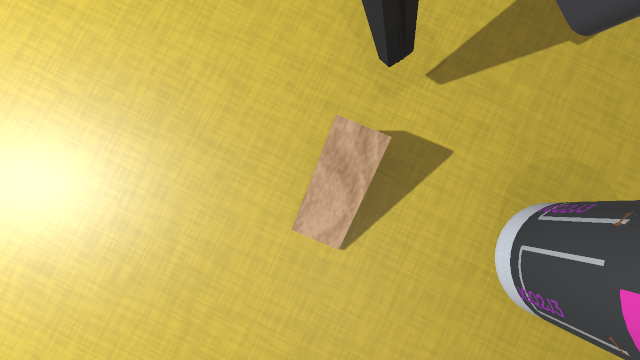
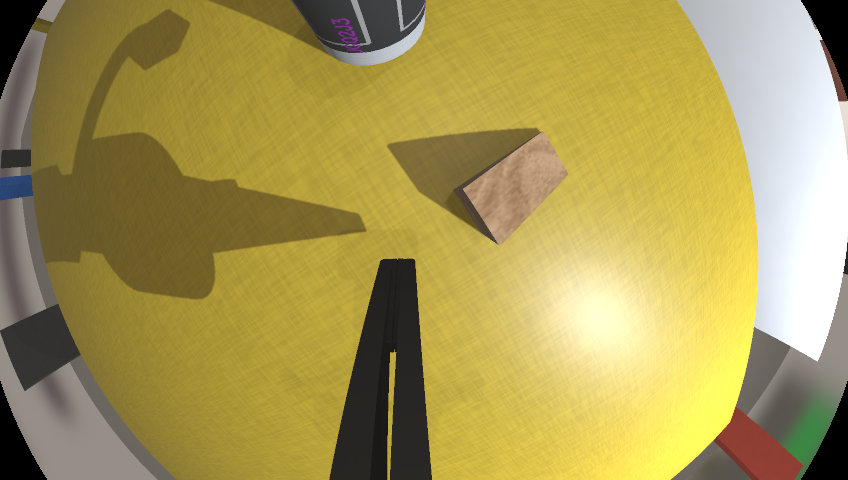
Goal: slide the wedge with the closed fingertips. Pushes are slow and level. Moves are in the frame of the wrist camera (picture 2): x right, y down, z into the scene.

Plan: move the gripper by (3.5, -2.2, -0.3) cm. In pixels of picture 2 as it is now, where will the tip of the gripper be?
(482, 210)

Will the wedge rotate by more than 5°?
No.
